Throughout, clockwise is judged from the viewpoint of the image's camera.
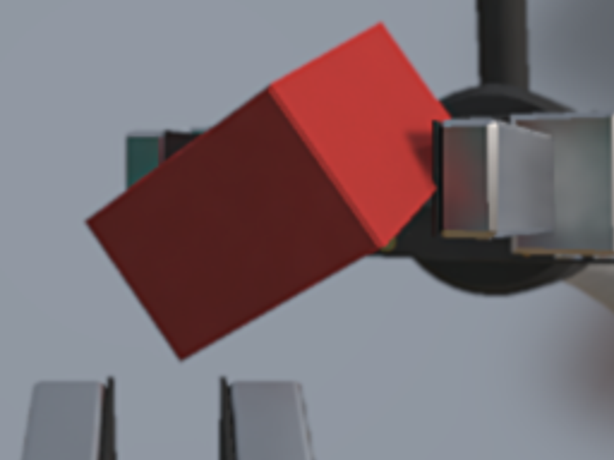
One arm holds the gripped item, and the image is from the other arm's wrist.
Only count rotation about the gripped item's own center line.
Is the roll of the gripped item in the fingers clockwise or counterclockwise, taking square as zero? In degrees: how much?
Counterclockwise, 30°
